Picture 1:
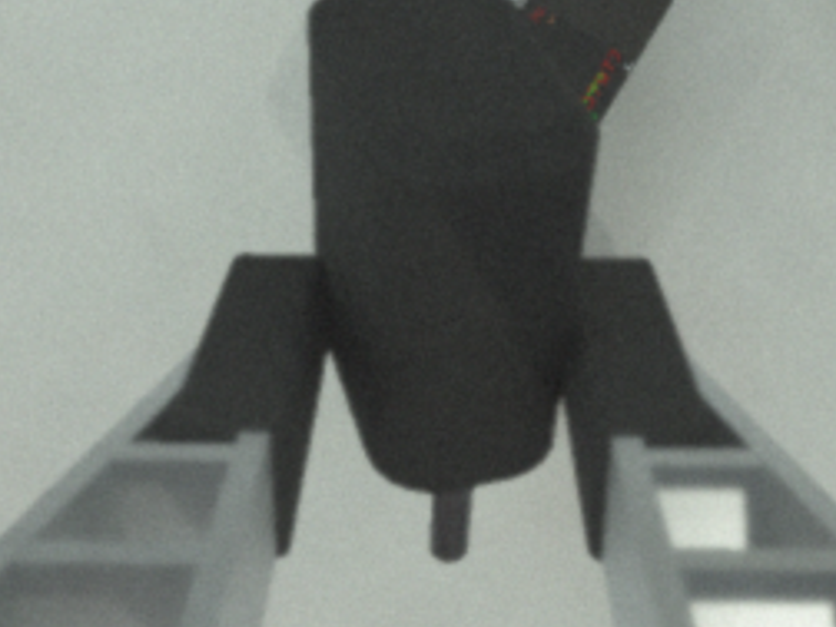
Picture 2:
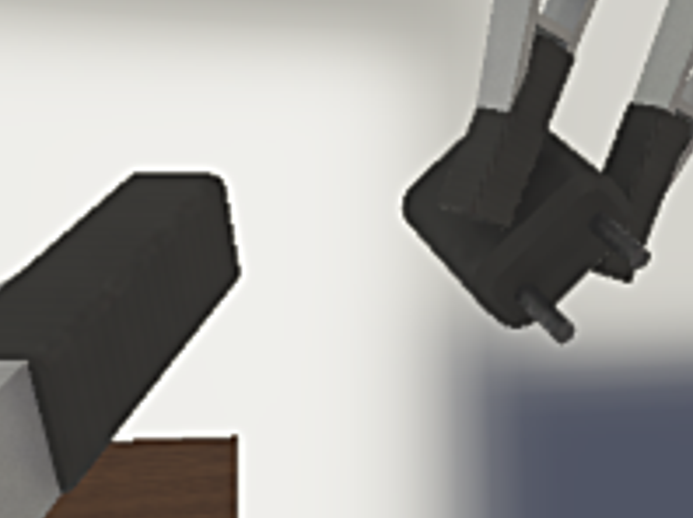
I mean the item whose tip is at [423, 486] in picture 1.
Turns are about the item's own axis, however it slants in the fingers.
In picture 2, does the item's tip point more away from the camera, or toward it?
Toward
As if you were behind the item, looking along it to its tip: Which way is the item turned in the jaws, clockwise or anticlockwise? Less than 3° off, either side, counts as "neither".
Anticlockwise
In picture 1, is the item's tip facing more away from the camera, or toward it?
Away
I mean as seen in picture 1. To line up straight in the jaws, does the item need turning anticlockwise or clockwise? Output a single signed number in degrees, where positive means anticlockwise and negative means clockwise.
-18
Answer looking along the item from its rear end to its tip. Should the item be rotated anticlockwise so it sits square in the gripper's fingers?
No
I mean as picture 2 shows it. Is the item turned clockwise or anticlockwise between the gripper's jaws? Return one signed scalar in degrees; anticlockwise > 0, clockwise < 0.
-18
